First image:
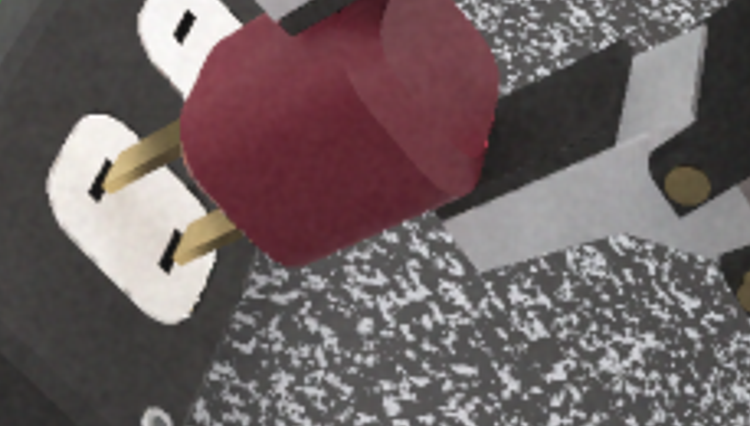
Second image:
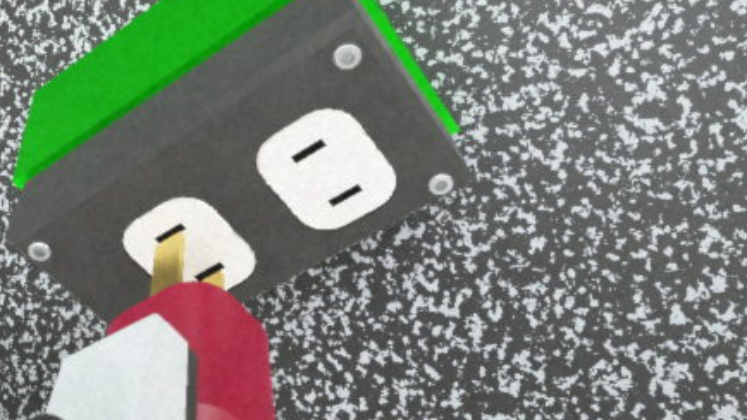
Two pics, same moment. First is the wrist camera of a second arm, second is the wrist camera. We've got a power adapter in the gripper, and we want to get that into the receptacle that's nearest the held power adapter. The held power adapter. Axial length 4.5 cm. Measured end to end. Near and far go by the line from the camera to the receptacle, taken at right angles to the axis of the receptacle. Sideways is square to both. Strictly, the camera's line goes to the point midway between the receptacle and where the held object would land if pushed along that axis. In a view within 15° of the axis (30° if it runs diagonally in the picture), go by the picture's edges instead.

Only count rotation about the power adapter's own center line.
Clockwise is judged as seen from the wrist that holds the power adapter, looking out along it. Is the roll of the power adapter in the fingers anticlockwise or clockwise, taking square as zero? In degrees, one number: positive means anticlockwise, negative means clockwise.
3

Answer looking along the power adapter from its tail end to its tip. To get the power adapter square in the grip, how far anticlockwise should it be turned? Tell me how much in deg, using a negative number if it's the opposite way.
-3

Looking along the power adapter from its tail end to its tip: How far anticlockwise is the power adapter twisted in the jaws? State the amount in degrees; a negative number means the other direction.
3
